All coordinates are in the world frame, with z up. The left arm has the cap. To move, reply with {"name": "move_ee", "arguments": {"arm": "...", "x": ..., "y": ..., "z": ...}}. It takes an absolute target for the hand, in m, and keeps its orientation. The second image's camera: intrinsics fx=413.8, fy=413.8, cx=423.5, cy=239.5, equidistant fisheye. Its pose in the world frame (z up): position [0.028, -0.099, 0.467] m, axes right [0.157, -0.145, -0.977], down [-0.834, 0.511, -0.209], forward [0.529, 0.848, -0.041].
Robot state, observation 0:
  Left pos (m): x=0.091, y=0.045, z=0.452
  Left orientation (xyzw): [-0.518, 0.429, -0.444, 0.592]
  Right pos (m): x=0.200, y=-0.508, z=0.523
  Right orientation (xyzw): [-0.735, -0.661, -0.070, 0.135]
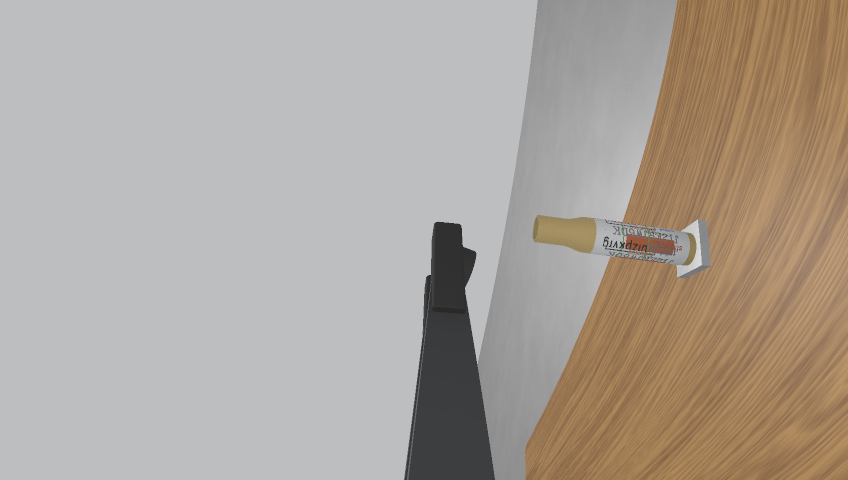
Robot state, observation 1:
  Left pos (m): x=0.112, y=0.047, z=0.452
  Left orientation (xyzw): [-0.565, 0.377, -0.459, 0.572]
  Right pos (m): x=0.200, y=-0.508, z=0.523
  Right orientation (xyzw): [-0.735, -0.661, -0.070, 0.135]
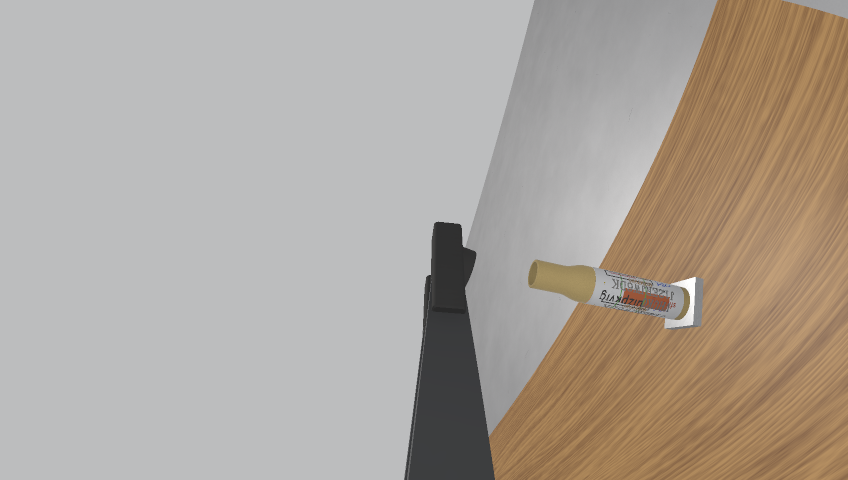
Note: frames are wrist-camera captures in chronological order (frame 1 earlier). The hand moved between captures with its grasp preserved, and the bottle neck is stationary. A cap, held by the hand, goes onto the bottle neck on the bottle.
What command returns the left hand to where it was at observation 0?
{"name": "move_ee", "arguments": {"arm": "left", "x": 0.091, "y": 0.045, "z": 0.452}}
